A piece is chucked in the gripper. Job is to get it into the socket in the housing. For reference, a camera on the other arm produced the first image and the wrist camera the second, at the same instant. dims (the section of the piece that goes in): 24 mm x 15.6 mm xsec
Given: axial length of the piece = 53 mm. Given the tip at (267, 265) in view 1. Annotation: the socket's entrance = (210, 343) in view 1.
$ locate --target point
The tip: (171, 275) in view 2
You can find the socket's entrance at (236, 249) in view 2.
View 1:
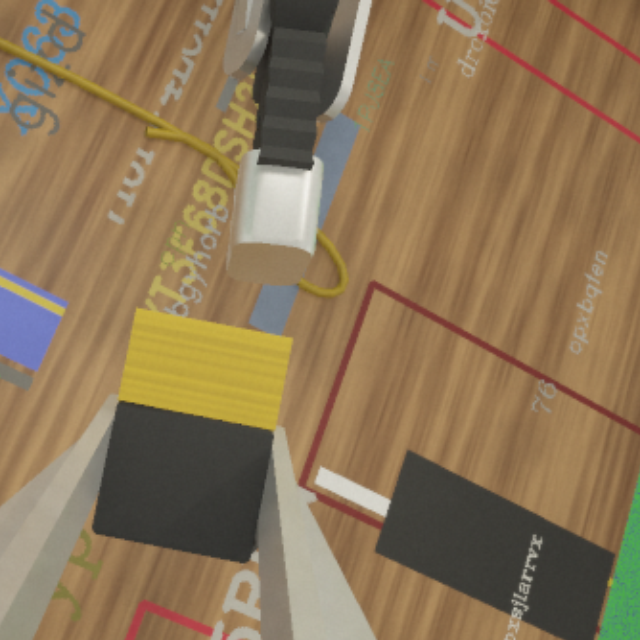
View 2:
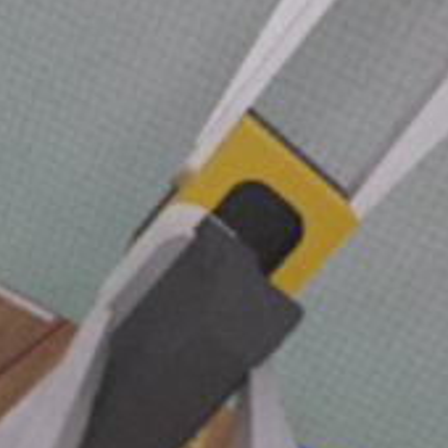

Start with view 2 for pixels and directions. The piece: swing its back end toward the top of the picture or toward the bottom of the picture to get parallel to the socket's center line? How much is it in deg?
5° up
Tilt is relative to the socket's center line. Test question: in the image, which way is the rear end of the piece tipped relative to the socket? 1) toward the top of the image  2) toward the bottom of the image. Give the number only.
2
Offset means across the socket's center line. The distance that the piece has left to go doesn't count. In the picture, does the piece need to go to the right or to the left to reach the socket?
It needs to go to the right.
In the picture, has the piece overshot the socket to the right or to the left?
It has overshot to the left.
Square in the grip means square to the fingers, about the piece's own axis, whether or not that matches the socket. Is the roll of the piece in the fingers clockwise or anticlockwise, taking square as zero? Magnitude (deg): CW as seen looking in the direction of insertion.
29° clockwise
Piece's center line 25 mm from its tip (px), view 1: (281, 143)
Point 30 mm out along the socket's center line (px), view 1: (241, 187)
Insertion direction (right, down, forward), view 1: [-0.19, 0.98, -0.06]
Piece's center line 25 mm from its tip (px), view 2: (166, 333)
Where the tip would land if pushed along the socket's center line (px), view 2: (177, 249)
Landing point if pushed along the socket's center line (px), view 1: (249, 358)
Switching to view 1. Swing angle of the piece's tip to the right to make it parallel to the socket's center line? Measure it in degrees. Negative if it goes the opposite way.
-4
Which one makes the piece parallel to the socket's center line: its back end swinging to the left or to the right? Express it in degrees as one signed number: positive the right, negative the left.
4
